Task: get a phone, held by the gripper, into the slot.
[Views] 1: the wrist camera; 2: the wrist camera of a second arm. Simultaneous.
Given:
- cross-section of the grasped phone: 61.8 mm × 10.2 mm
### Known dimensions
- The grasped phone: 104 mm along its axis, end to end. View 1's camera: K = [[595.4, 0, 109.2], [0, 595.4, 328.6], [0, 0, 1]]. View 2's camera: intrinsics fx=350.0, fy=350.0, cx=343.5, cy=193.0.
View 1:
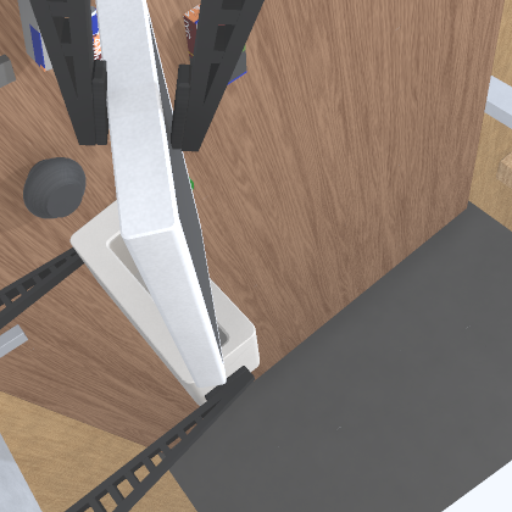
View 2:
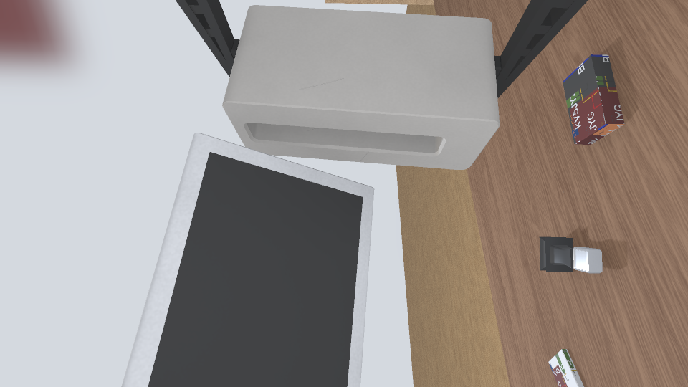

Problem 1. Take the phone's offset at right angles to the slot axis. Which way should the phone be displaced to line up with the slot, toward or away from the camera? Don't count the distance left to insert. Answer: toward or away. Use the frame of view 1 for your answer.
away

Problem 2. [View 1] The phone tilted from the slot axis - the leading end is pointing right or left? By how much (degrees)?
left, 0.7°

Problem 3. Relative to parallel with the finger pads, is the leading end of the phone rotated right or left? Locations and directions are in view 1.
right

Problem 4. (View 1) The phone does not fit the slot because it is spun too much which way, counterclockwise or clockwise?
clockwise

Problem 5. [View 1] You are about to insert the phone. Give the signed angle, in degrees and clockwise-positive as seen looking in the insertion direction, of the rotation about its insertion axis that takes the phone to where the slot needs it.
-30.3°

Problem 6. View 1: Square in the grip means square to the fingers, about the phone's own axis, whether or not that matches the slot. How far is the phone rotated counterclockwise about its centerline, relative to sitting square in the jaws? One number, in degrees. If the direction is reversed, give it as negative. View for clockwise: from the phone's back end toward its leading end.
10.1

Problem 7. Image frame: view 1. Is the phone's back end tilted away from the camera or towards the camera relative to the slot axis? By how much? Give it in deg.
away, 0.2°

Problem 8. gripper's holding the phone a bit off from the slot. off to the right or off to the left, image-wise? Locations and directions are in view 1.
to the right

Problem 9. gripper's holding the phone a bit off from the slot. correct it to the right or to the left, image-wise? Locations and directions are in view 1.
to the left
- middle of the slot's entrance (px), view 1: (164, 287)
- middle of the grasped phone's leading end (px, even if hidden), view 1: (198, 302)
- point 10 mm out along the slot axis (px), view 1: (158, 276)
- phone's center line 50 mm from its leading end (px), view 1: (175, 232)
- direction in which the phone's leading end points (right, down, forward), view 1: [0.26, 0.34, 0.90]
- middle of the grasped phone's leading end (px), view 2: (290, 167)
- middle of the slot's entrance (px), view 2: (343, 140)
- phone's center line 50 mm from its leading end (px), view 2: (263, 327)
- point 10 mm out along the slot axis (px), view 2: (340, 167)
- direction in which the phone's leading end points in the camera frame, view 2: [0.10, -0.93, 0.36]
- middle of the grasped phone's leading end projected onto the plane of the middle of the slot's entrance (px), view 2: (294, 143)
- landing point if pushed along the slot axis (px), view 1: (201, 311)

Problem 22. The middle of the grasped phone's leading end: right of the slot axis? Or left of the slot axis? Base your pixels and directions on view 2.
left

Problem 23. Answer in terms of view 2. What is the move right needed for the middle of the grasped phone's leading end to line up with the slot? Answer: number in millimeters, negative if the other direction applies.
16.0
